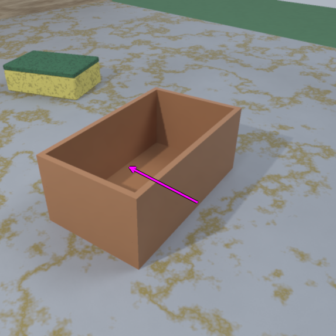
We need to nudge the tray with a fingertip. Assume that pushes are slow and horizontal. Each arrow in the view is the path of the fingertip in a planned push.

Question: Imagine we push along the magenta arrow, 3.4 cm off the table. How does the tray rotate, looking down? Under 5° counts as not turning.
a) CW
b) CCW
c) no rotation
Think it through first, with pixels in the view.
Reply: The push goes from (197, 202) to (130, 167).
In the view, it goes mostly left.
The center of mass is at (148, 169). Projected to the push's height, it's at (148, 154).
The push's line passes below the center of mass.
Pushing left, below the center of mass, turns it clockwise.
Answer: a
